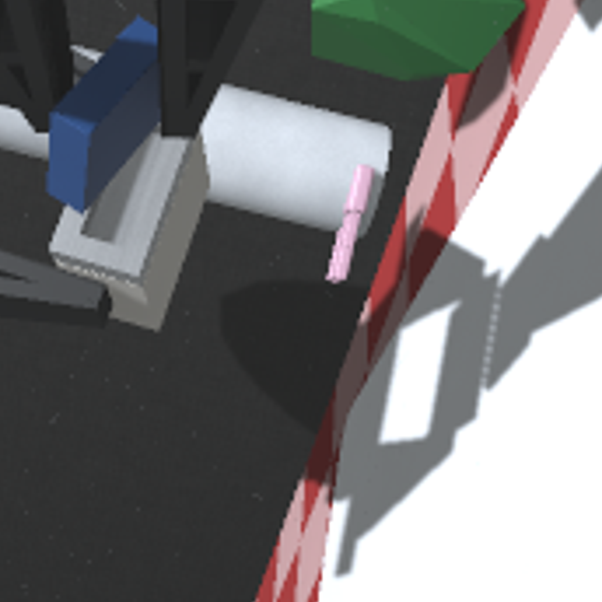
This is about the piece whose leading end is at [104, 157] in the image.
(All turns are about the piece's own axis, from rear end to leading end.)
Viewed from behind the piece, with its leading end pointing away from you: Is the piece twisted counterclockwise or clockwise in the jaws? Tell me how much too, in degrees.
Clockwise, 30°
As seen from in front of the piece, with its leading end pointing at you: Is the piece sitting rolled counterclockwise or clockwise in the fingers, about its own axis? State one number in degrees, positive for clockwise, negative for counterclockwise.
-30
